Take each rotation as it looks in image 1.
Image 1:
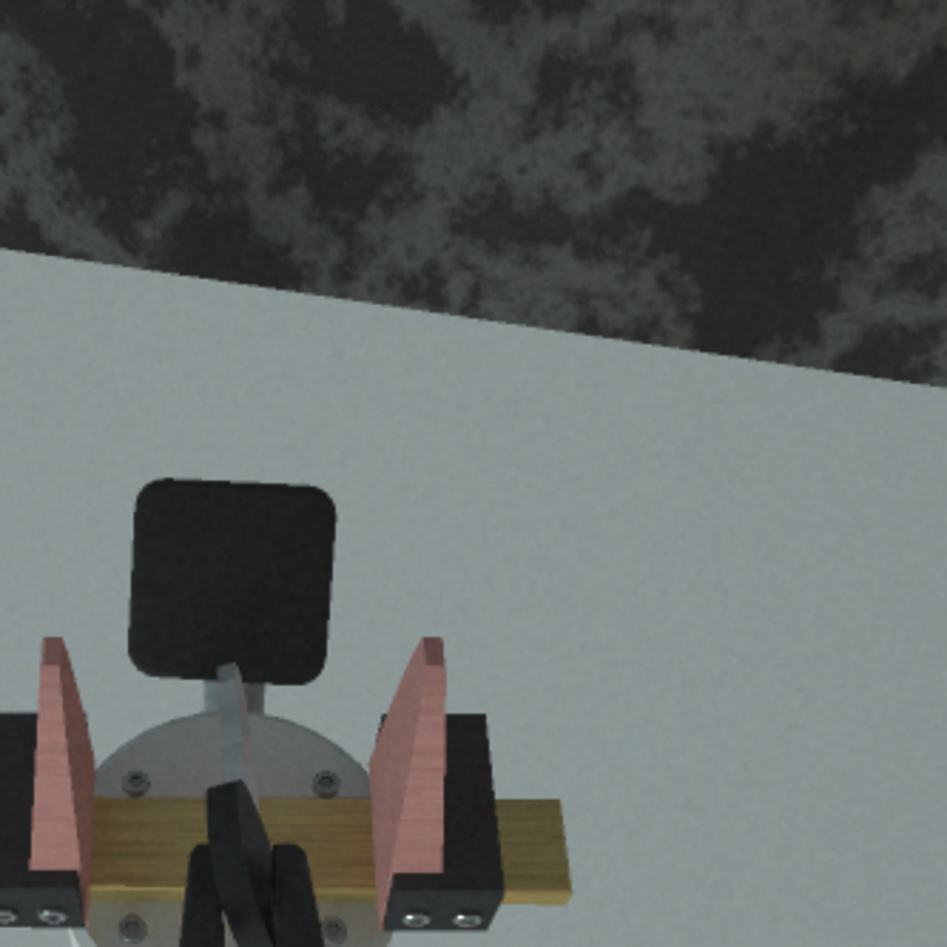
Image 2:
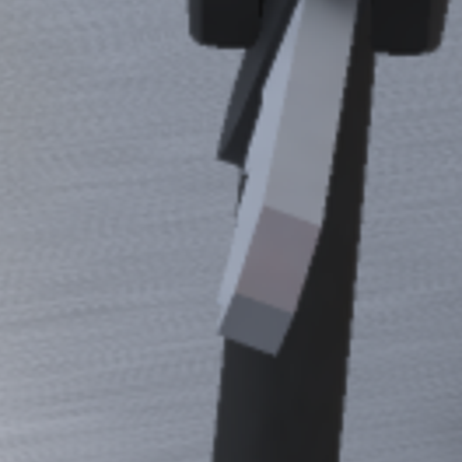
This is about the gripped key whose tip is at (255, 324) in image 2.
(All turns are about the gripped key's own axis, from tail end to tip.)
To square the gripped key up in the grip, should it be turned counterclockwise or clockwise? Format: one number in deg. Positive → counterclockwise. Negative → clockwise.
-18.4
